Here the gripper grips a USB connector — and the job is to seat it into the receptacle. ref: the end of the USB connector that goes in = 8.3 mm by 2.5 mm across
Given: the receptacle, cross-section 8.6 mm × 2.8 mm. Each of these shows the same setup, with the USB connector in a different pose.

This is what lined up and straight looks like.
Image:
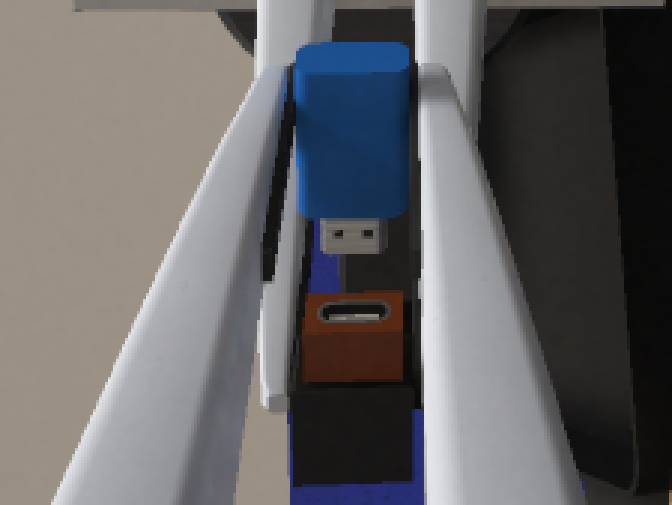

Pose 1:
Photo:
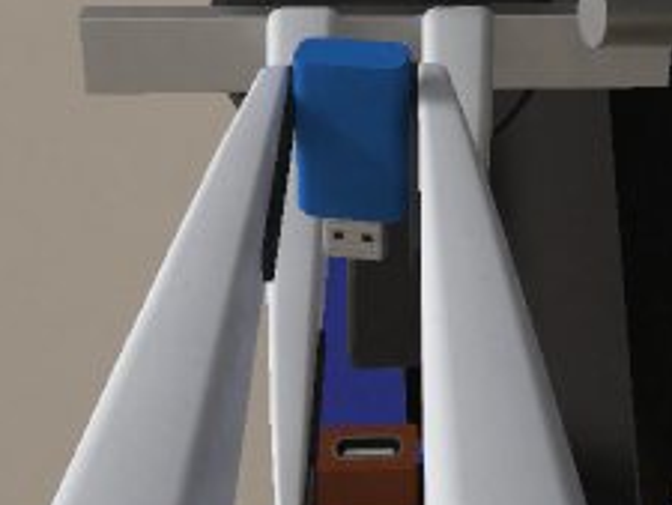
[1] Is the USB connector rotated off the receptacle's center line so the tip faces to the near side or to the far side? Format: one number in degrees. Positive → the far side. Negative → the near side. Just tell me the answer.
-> -4

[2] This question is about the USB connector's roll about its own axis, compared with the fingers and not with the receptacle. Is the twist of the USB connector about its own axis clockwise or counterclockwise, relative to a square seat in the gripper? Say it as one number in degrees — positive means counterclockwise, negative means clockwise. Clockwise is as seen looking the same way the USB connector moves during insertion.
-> -12

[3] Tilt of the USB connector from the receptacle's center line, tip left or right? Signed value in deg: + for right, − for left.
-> 1

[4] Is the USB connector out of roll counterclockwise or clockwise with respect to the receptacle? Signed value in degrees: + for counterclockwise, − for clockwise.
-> -12

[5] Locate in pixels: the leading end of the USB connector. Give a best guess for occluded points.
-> (355, 253)

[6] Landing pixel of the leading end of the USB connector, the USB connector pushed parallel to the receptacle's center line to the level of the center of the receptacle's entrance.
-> (356, 437)

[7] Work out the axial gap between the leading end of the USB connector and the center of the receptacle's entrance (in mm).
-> 29.8 mm
